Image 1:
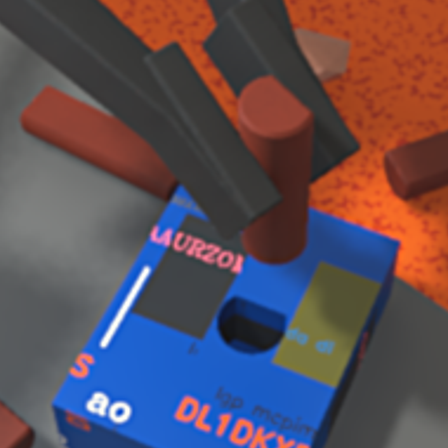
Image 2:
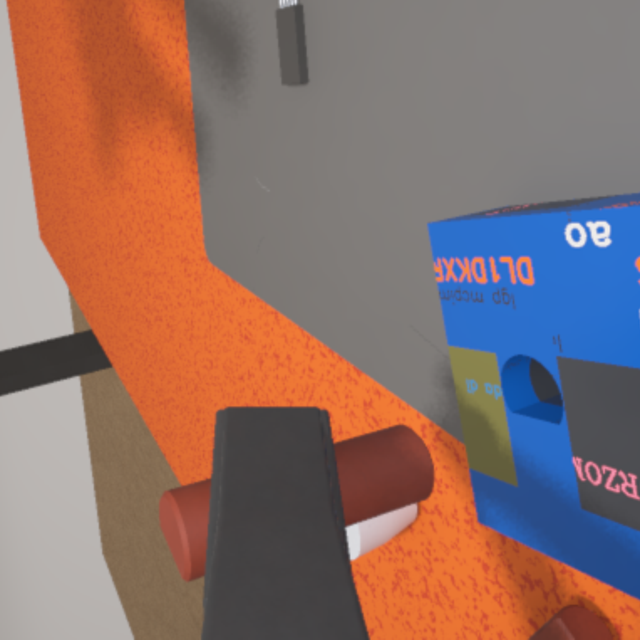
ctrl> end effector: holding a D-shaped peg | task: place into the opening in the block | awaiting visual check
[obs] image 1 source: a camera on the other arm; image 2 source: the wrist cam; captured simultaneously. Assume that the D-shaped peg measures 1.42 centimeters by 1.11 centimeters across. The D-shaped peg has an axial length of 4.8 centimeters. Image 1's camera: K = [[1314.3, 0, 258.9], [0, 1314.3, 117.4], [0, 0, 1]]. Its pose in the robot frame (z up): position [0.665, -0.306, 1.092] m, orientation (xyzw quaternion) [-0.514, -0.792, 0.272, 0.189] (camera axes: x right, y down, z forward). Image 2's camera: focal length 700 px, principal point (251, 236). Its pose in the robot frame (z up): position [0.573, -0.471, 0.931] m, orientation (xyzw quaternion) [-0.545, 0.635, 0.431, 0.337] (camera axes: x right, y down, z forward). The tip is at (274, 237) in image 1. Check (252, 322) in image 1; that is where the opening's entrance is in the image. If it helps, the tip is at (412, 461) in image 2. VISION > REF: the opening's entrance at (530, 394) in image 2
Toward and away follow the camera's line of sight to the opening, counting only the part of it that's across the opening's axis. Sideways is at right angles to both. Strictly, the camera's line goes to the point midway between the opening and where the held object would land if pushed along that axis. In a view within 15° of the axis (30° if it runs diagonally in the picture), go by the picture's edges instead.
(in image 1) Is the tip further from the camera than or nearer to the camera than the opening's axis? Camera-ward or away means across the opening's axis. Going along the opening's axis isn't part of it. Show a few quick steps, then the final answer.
Image 1: tip at (274, 237), opening at (252, 322)
Image 2: tip at (412, 461), opening at (530, 394)
Let g be the gap along the axis, d the offset away from image 1's camera, and s the offset to the right in image 1
s ≈ 4.2 mm
In image 1 it looks 17.9 mm out along the axis: 0.5 g + 0.87 d - 0.01 s = 17.9
In image 2 it looks 24.7 mm out along the axis: 0.76 g + 0.02 d + 0.65 s = 24.7
Solving: g = 28.8 mm, d = 4.1 mm
=> further
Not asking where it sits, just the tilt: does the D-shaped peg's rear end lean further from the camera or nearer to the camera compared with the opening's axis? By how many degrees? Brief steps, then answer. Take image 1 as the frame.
If it were straight, the D-shaped peg would be seen about 33° from end-on
It's seen about 31° from end-on
Its rear end leans 33 - 31 = 2° nearer to the camera, so its tip points further from the camera
=> nearer, 2°
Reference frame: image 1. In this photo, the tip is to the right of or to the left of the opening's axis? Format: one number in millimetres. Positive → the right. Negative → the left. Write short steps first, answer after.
Tip at (274, 237), opening at (252, 322)
Gap along the axis ≈ 28.8 mm
Pushed straight in, it lands at (271, 307)
Its miss has a component of 18.5 px to the right
Scale that way ≈ 4.38 px/mm
Offset = 18.5 / 4.38 = 4.2 mm
=> +4.2
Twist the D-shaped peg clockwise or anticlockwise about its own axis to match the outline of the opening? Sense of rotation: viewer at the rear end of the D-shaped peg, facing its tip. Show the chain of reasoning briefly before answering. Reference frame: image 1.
Across its tip, its midline runs from (257, 250) to (292, 225)
Matched to the opening, that would run from (265, 256) to (283, 220)
So it's rolled about 27° clockwise
=> anticlockwise
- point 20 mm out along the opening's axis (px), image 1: (253, 275)
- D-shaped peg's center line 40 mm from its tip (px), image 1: (276, 128)
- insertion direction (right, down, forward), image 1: [-0.02, 0.62, 0.78]
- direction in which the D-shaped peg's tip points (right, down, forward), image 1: [0.00, 0.58, 0.81]
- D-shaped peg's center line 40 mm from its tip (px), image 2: (217, 522)
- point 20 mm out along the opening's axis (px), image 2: (453, 422)
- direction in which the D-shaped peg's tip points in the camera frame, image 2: [0.91, -0.13, 0.40]
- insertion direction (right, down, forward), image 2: [0.90, -0.18, 0.40]
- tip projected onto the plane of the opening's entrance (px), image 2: (525, 417)
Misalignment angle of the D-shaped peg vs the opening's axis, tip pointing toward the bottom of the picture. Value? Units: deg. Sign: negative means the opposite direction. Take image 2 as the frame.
+3
